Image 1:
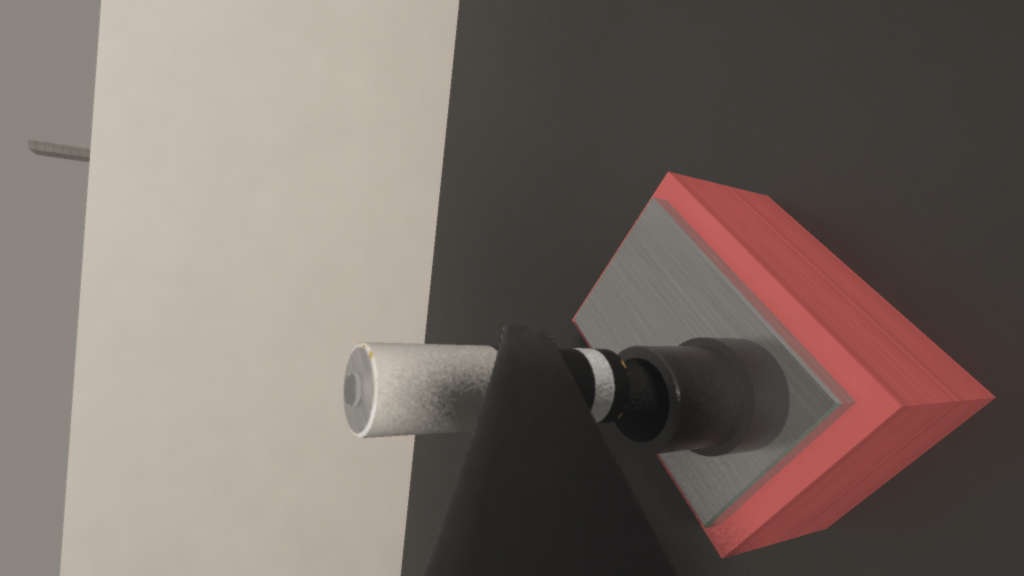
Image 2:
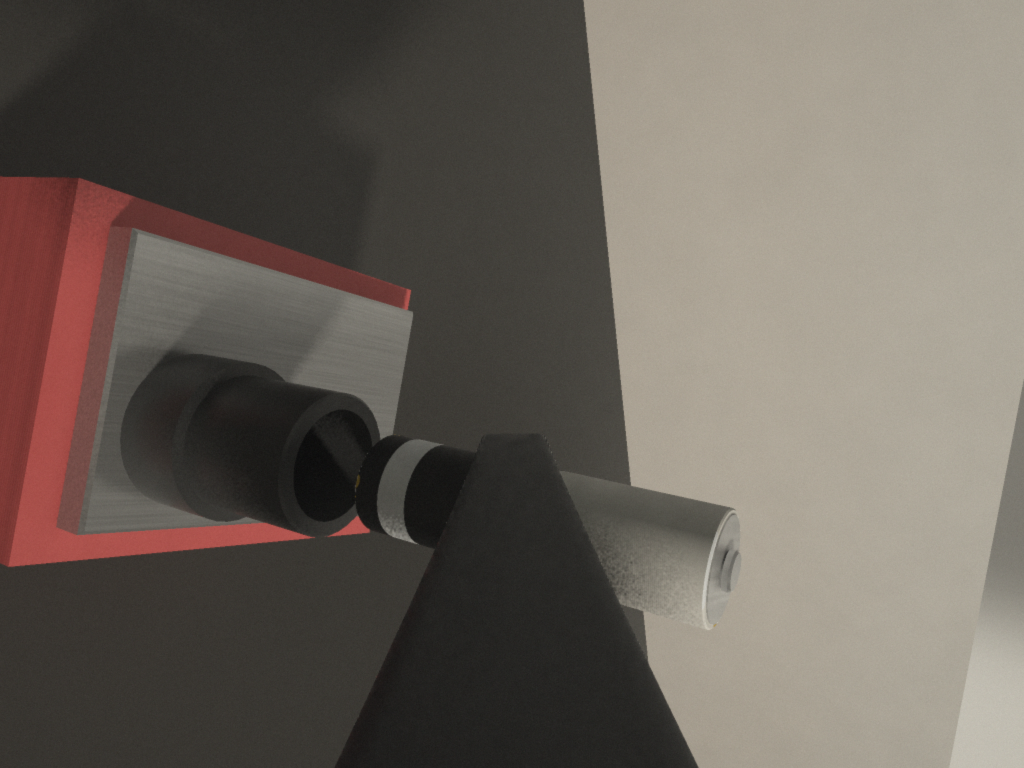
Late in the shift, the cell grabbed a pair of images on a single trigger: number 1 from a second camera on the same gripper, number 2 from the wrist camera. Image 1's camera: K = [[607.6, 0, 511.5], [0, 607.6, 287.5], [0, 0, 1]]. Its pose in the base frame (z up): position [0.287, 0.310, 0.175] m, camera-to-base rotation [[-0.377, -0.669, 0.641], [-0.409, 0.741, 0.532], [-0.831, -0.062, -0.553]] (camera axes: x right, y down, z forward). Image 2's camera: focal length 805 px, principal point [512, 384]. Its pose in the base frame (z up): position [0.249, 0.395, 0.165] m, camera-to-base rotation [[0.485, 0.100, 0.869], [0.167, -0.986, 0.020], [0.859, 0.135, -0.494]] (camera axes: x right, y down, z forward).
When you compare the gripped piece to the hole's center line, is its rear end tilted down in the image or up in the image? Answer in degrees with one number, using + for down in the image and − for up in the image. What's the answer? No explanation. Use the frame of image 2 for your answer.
0
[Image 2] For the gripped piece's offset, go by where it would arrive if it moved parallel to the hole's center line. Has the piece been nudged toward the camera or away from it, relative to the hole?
Away from it
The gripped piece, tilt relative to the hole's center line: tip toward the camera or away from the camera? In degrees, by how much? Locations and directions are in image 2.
Toward, 1°
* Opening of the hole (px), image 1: [637, 399]
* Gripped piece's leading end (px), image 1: [605, 385]
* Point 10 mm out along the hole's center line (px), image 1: [599, 401]
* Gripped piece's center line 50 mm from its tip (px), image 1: [357, 389]
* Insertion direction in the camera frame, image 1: [0.83, 0.06, 0.55]
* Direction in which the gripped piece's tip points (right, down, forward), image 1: [0.83, 0.08, 0.55]
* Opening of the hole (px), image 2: [335, 465]
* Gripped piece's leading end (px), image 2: [385, 482]
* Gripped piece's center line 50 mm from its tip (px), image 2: [724, 569]
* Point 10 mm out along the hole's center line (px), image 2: [388, 478]
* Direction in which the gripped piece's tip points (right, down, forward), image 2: [-0.86, -0.14, 0.48]
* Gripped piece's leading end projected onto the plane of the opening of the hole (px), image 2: [347, 472]
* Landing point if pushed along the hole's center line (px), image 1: [632, 384]
